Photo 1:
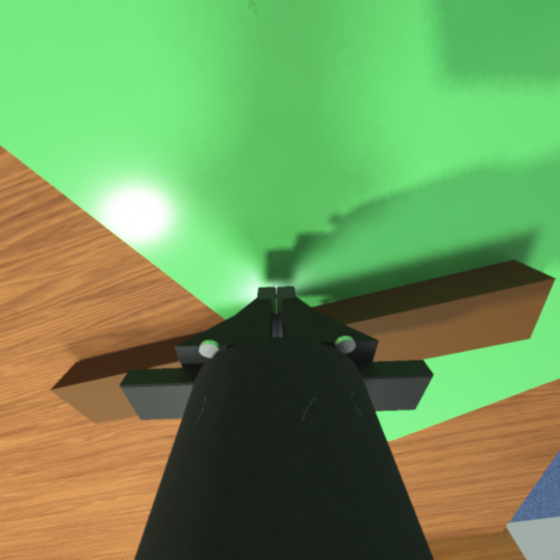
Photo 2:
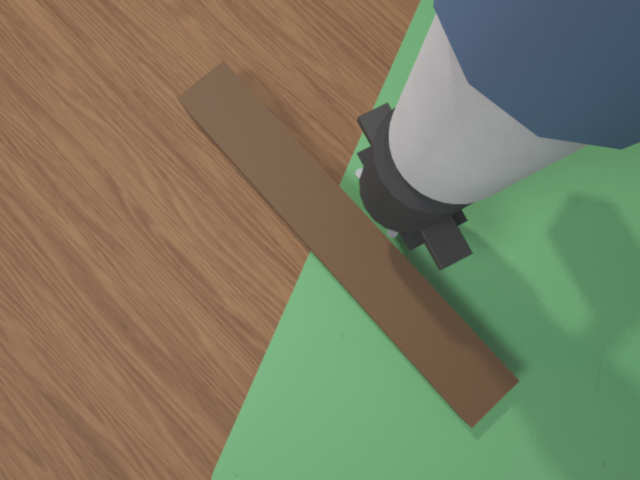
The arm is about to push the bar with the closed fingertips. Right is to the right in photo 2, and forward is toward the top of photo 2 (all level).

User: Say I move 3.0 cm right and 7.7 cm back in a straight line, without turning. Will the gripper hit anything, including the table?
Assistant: Yes.
